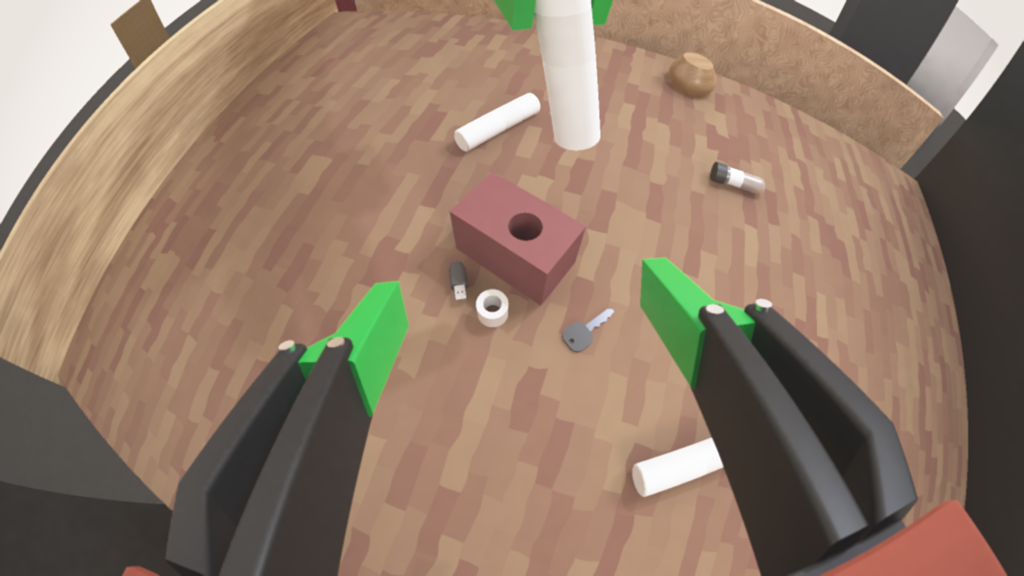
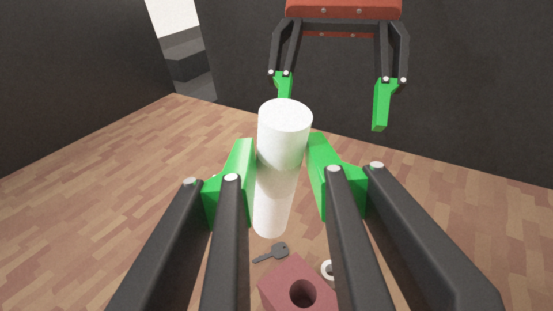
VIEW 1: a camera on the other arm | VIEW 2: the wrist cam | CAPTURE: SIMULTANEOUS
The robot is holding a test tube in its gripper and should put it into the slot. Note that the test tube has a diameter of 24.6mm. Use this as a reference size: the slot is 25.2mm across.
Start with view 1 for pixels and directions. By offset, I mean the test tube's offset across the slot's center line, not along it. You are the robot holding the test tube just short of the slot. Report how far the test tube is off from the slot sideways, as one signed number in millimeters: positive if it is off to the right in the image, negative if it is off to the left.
+24.3 mm

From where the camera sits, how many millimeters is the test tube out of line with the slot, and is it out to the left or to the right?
24.3 mm, to the right

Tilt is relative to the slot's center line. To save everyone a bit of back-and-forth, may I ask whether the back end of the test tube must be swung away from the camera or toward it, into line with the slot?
Toward

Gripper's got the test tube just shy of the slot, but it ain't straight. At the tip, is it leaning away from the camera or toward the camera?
Toward

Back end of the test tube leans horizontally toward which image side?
Left
